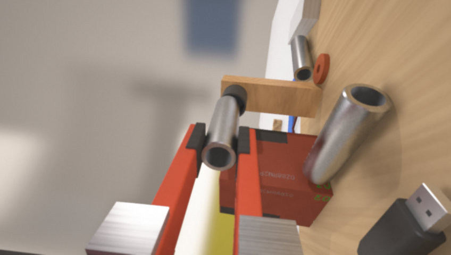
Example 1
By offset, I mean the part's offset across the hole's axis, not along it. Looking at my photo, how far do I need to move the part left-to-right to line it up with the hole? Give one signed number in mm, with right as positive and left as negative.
+4.0 mm
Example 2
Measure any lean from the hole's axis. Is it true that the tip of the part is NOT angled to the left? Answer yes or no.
no
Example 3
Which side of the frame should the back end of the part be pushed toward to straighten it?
Left
